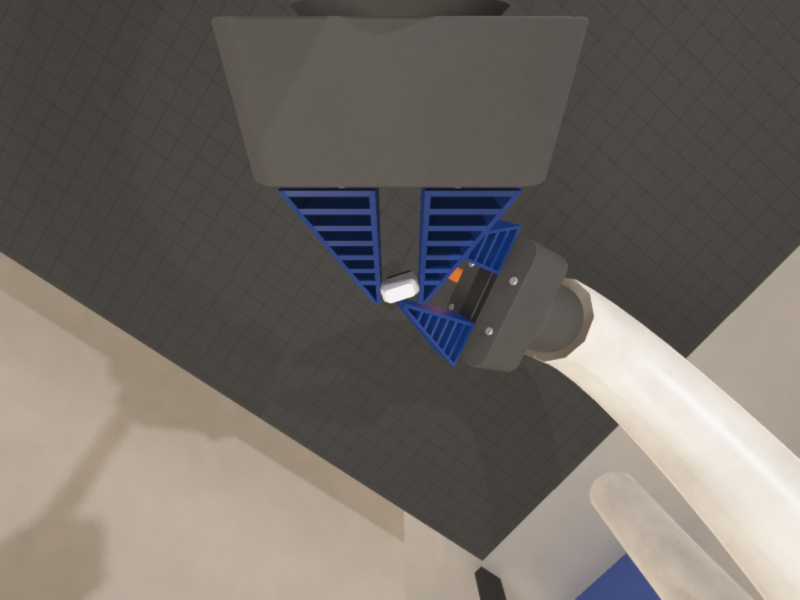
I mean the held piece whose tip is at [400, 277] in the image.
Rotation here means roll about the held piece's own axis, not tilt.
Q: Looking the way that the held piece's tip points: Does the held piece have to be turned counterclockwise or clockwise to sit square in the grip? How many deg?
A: 18 degrees clockwise

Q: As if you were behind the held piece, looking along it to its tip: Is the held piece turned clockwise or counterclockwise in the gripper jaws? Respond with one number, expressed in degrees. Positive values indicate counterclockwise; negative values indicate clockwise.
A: 18
